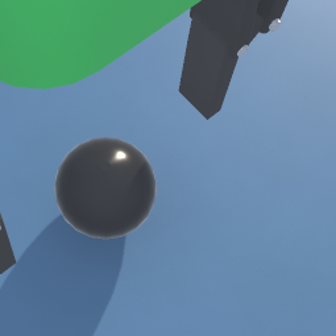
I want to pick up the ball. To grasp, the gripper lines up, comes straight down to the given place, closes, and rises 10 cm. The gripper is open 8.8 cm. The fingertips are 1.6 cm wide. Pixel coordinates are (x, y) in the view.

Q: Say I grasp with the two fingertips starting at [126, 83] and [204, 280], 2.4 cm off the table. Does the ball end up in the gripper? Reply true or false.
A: false
